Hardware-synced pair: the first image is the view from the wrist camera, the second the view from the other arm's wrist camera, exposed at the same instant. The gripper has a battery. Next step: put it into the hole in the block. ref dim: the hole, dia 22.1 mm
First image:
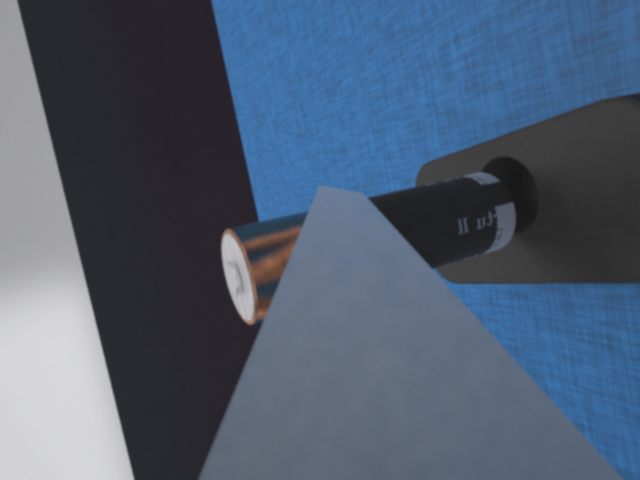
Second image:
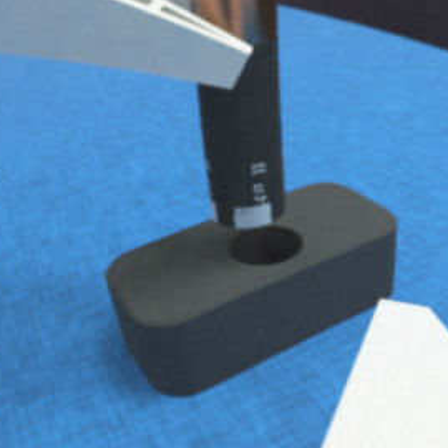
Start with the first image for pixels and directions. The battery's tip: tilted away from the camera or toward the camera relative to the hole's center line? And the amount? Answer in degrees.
0°
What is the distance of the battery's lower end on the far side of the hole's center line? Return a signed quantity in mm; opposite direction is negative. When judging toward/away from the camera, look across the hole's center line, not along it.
-2.9
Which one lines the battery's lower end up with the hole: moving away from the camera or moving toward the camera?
away
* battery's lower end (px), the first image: [485, 211]
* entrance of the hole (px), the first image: [506, 195]
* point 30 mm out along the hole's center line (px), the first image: [419, 217]
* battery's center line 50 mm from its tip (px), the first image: [319, 255]
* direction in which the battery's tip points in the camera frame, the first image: [0.89, -0.22, 0.40]
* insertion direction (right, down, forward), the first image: [0.89, -0.22, 0.40]
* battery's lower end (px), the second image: [248, 210]
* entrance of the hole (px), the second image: [265, 244]
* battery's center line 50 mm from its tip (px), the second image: [235, 34]
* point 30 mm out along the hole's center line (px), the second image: [257, 148]
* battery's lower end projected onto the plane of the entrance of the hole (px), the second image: [252, 244]
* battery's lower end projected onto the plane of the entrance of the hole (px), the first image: [516, 203]
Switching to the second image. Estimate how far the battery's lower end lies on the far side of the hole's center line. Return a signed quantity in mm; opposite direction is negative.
0.9
